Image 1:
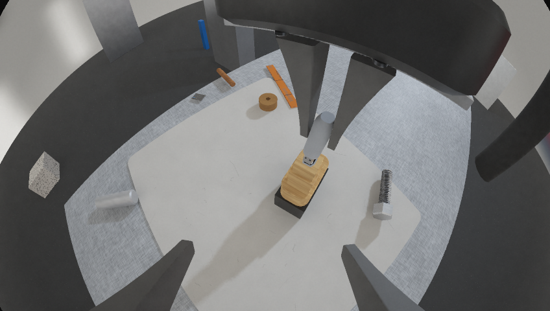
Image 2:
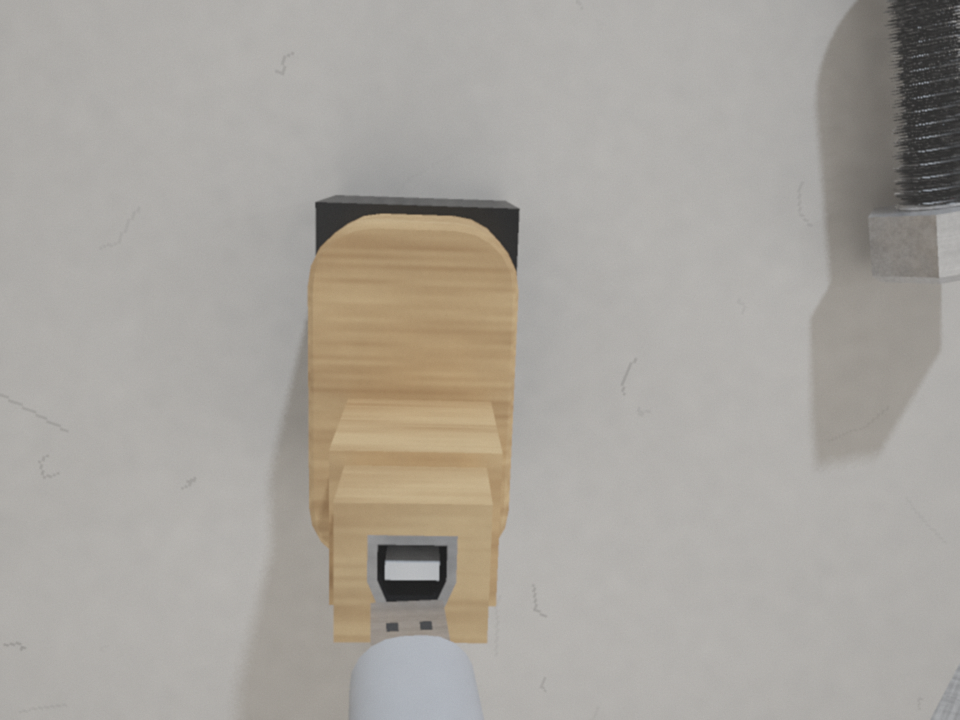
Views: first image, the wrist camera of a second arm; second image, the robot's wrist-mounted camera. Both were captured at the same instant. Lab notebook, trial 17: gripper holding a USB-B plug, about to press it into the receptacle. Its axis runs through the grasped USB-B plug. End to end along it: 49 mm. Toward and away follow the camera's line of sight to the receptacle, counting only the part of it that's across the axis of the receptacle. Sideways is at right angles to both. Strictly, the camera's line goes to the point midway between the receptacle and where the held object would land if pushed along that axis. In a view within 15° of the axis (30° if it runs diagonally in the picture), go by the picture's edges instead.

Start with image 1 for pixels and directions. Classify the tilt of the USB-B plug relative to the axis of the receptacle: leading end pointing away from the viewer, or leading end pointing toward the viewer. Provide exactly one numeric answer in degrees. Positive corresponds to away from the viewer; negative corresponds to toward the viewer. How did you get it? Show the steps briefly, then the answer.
Leading end at [308, 159]
30 mm back along its center line: [319, 136]
If it were straight, that would be at [315, 134]
The difference has a component of 0.8 px toward the viewer
At about 1.25 px/mm, that's 0.8 / 1.25 = 0.6 mm
Its back end leans asin(0.6 / 30) = 1° that way, so its leading end points away from the viewer
So: +1
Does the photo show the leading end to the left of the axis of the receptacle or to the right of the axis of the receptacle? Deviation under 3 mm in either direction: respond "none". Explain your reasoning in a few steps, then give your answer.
Leading end at [308, 159], receptacle at [309, 160]
Gap along the axis ≈ 6.8 mm
Pushed straight in, it lands at [306, 163]
Its miss has a component of 1.3 px to the left
Scale that way ≈ 1.28 px/mm
Offset = 1.3 / 1.28 = 1.0 mm
So: none
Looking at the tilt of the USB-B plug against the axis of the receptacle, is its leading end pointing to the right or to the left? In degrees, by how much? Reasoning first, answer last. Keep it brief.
Leading end at [308, 159]
30 mm back along its center line: [319, 136]
If it were straight, that would be at [315, 134]
The difference has a component of 3.7 px to the right
At about 1.62 px/mm, that's 3.7 / 1.62 = 2.3 mm
Its back end leans asin(2.3 / 30) = 4° that way, so its leading end points to the left
So: left, 4°
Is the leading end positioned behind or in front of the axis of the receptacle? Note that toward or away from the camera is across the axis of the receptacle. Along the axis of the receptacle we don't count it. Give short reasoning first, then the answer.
Image 1: leading end at [308, 159], receptacle at [309, 160]
Image 2: leading end at [406, 630], receptacle at [411, 574]
Let g be the gap along the axis, d the offset away from image 1's camera, and s the offset to the right in image 1
s ≈ -1.1 mm
In image 1 it looks 0.8 mm out along the axis: 0.53 g + 0.85 d + 0.01 s = 0.8
In image 2 it looks 6.1 mm out along the axis: 0.44 g - 0.87 d - 0.22 s = 6.1
Solving: g = 6.8 mm, d = -3.3 mm
So: in front
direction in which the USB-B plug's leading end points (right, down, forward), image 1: [-0.08, 0.45, 0.89]
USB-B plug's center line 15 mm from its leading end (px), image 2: [413, 710]
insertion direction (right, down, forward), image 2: [-0.05, -0.22, 0.98]
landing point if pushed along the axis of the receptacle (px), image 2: [408, 601]
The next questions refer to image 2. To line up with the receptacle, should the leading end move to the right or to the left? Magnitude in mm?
right, 0.2 mm
